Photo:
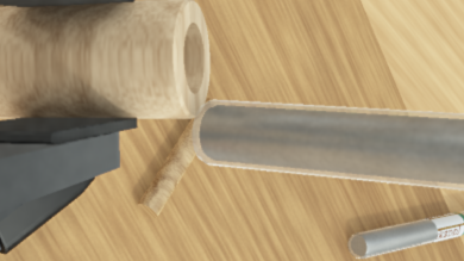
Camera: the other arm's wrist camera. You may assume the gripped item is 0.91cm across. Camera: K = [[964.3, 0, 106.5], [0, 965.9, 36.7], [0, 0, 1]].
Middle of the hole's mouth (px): [194, 58]
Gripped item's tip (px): [206, 131]
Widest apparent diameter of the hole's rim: 71 px
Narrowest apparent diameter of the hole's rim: 20 px
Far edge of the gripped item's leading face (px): [220, 131]
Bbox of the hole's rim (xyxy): [183, 22, 204, 93]
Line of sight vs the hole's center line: 73.4°
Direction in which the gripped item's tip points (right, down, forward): [-0.82, -0.01, 0.57]
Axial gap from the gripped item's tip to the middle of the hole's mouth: 1 mm
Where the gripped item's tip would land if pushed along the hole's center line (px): [199, 131]
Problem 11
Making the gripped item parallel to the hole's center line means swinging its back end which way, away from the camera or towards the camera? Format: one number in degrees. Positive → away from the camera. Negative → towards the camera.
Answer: 12.8
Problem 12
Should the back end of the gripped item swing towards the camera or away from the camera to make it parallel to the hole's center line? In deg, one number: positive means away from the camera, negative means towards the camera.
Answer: 12.8
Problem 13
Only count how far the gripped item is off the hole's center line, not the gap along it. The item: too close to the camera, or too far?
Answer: Too far
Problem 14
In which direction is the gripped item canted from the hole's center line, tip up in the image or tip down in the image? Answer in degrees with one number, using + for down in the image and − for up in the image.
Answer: -3.1
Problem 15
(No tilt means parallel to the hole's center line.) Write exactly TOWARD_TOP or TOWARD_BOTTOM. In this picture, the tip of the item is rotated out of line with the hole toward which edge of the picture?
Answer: TOWARD_TOP
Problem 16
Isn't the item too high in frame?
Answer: No
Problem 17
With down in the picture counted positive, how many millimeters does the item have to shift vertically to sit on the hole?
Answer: -10 mm
